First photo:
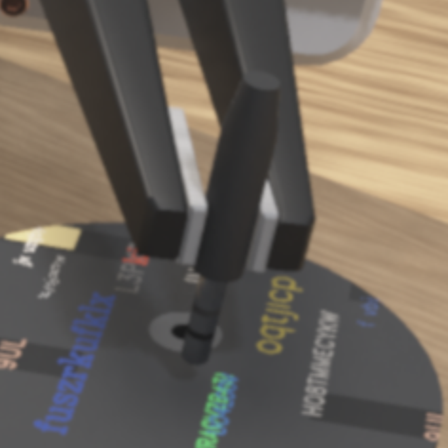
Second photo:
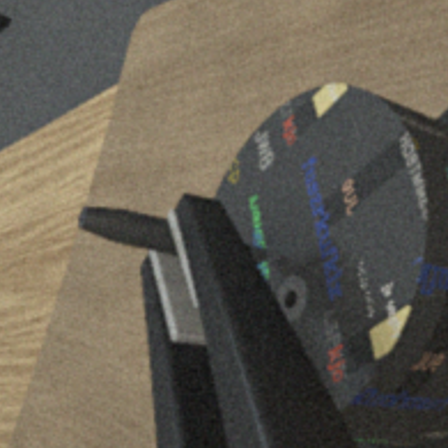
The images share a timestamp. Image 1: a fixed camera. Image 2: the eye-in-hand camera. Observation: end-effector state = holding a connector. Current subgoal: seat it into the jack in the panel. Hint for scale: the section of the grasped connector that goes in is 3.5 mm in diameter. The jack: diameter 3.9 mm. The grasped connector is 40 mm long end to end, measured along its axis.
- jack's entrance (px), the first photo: [185, 332]
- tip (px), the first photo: [194, 359]
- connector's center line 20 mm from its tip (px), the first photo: [226, 225]
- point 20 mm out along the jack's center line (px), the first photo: [202, 198]
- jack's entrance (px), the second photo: [290, 299]
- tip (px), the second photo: [263, 256]
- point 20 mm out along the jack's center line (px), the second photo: [208, 281]
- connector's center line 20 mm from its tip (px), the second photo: [177, 238]
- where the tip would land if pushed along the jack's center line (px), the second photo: [275, 259]
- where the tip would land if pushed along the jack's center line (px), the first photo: [191, 380]

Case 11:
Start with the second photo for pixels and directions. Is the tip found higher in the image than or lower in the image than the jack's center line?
higher

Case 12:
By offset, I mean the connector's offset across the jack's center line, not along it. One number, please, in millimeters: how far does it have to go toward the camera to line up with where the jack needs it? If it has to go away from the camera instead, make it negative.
+8.3 mm

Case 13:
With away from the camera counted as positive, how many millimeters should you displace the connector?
-8.3 mm

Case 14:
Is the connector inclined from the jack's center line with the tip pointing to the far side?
no

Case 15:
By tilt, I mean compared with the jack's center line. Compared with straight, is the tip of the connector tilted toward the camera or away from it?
The tip is tilted 5° toward the camera.

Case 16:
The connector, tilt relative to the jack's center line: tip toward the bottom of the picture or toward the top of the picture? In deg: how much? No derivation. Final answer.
2° up

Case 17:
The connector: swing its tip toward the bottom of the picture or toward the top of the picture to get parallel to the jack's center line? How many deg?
2° down

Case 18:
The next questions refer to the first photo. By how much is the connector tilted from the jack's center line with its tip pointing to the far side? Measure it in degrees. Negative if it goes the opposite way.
1
